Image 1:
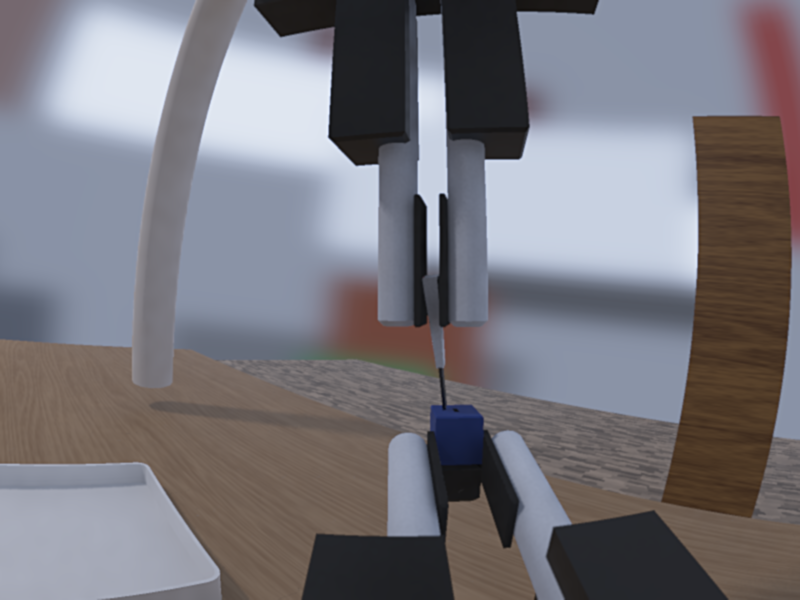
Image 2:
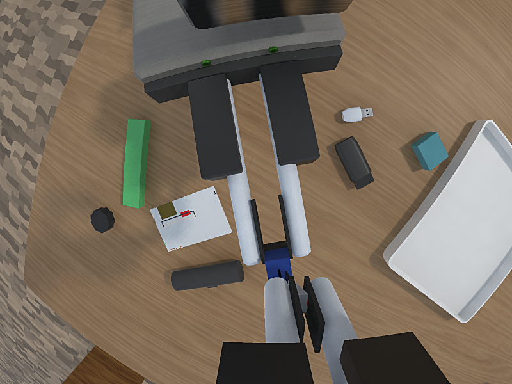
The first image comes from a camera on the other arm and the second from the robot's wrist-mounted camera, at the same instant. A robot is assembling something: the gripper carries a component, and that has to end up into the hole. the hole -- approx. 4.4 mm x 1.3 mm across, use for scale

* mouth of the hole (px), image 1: (455, 410)
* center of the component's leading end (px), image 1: (444, 407)
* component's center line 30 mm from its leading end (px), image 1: (433, 296)
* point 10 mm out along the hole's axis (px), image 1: (456, 373)
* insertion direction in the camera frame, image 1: [-0.01, 1.00, -0.04]
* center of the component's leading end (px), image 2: (285, 275)
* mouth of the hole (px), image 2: (279, 273)
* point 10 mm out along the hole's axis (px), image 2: (280, 283)
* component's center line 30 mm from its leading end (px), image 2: (299, 298)
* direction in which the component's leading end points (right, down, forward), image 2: [-0.09, -0.03, 1.00]
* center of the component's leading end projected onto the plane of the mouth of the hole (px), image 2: (285, 274)
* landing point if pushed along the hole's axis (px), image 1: (444, 409)
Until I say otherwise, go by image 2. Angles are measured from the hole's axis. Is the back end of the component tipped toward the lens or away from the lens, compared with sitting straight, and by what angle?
Toward the lens, 9°
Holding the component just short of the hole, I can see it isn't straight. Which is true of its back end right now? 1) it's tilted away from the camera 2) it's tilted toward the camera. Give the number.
2
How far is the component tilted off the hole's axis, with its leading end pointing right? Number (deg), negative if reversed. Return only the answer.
-7
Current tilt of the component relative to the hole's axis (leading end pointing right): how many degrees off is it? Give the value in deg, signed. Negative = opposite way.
-7
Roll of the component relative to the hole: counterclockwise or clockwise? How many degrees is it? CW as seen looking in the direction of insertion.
Can't tell exactly from this view: probably between 41 degrees clockwise and 8 degrees clockwise. I'd look again from closer, or from another side.
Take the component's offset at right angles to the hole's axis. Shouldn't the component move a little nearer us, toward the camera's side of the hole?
Yes
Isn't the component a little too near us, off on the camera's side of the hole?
No
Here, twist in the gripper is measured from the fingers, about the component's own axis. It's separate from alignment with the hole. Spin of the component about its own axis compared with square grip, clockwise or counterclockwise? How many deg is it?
Hard to tell from this view: probably between 23 degrees clockwise and 10 degrees counterclockwise. A closer look or another angle would help.
